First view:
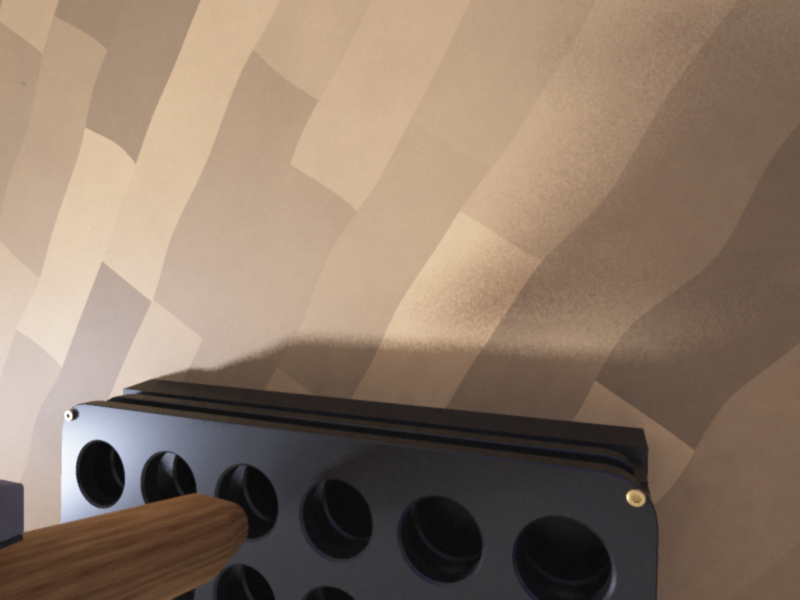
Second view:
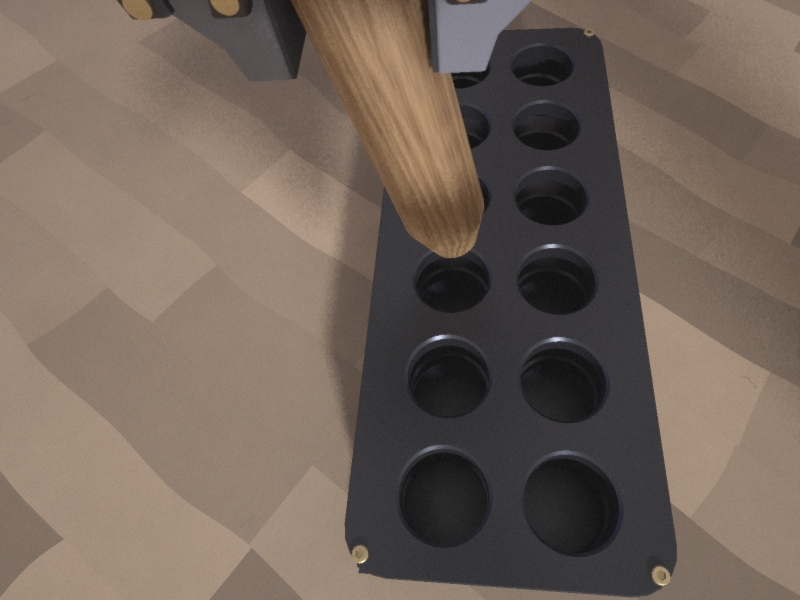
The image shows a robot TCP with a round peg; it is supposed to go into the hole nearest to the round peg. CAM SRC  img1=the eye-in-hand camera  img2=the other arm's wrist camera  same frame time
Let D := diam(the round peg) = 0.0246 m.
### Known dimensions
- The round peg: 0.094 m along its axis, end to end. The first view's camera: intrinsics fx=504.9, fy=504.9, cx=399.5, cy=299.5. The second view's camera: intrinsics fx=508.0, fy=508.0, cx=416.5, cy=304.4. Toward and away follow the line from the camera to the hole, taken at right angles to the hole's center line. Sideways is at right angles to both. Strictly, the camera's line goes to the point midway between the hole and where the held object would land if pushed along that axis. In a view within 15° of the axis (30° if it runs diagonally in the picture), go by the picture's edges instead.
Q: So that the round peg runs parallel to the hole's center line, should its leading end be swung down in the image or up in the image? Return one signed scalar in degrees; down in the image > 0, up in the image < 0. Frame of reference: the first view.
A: -9

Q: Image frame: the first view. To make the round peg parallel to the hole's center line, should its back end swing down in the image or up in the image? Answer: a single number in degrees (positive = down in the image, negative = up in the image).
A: 9

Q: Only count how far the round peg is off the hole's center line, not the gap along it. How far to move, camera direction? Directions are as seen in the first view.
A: 4.0 mm away from the camera.

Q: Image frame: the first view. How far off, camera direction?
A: 4.0 mm too close to the camera.

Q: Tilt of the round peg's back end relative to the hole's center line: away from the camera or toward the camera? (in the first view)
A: toward

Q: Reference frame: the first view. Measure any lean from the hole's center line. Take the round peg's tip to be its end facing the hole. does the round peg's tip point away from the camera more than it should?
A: yes
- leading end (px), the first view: (228, 526)
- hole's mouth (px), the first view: (245, 502)
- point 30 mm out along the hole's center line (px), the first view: (180, 541)
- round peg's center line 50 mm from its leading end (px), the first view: (85, 576)
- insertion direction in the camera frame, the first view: [0.35, 0.00, 0.94]
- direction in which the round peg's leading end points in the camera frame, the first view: [0.33, 0.19, 0.92]
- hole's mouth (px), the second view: (451, 277)
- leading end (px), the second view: (453, 238)
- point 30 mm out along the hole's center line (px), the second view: (449, 225)
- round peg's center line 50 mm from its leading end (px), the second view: (408, 118)
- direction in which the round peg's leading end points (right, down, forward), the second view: [0.28, 0.46, 0.85]
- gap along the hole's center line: 15.6 mm
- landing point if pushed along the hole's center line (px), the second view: (454, 263)
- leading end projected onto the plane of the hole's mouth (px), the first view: (258, 507)

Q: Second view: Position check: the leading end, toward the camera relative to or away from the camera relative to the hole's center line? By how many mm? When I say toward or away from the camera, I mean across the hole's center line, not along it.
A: away, 5.3 mm
